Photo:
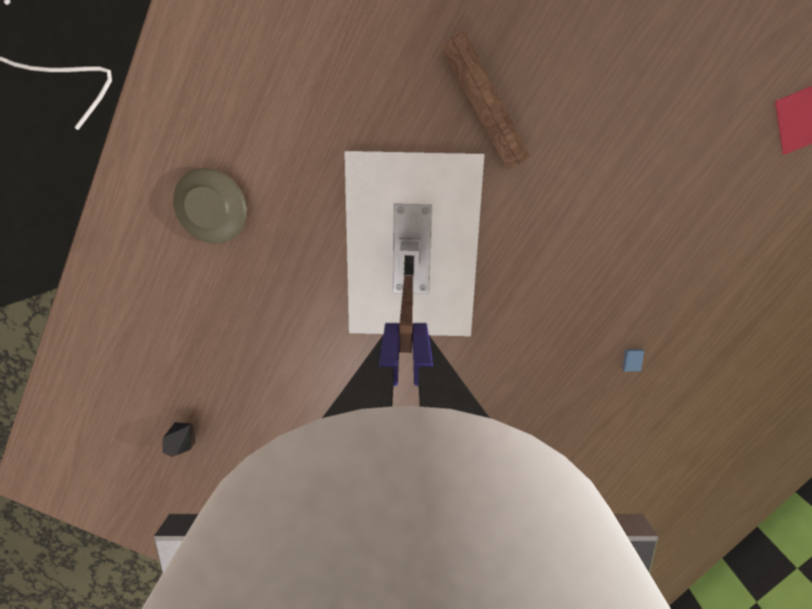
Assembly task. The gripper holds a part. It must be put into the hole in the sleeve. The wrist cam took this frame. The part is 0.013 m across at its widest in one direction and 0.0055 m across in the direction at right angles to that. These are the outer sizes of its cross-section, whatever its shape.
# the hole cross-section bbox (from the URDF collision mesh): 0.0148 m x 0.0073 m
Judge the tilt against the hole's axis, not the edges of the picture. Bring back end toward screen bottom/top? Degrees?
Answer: Toward screen top, 2°
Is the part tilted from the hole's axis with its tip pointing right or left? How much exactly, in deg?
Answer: 0 degrees
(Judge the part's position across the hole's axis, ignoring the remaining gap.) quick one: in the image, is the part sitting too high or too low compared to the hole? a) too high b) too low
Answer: a
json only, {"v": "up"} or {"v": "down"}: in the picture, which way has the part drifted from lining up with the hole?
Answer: {"v": "up"}
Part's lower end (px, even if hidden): (408, 285)
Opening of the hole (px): (408, 265)
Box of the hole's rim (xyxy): [403, 255, 414, 275]
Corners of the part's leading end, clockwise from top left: (404, 275), (412, 275), (412, 294), (404, 294)
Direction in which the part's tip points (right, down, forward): [0.02, -0.35, 0.94]
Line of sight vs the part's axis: 18 degrees
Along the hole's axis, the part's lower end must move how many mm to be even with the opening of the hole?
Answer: Can't tell exactly from nearly end-on: roughly 35 to 68 mm. A look from the side would settle it.
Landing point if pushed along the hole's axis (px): (409, 262)
